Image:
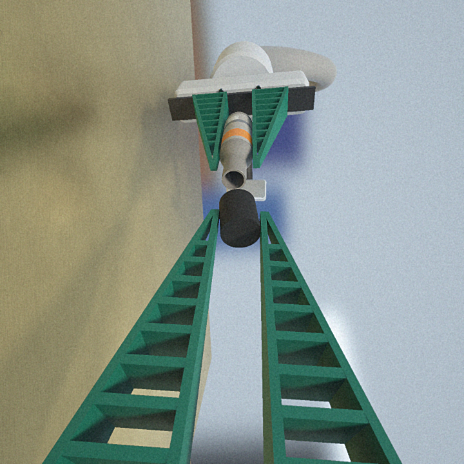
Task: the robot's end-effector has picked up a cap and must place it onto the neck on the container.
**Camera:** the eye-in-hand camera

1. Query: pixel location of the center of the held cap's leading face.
(237, 203)

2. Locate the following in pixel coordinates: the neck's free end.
(233, 180)

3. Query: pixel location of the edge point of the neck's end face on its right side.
(246, 180)

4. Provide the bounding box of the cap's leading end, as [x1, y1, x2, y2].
[219, 188, 255, 217]

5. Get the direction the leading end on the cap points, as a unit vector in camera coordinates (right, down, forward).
[-0.05, -0.68, 0.73]

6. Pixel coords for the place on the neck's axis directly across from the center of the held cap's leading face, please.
(232, 201)

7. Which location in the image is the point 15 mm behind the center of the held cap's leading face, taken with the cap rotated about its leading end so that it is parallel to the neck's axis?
(235, 221)

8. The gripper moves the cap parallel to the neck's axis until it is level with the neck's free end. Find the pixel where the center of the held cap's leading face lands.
(238, 182)

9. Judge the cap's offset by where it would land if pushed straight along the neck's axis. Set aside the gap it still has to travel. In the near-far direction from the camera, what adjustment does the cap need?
Move it nearer the camera.

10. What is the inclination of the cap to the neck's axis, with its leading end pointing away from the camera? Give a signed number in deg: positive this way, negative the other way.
-1

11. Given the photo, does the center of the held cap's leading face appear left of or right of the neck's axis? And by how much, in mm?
Right, 2.9 mm

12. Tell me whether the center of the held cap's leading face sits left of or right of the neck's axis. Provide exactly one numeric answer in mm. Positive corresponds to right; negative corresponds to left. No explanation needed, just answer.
2.9

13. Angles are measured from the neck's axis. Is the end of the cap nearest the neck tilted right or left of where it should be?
left

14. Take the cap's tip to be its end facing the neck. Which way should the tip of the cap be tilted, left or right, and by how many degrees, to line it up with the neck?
Right, 6 degrees
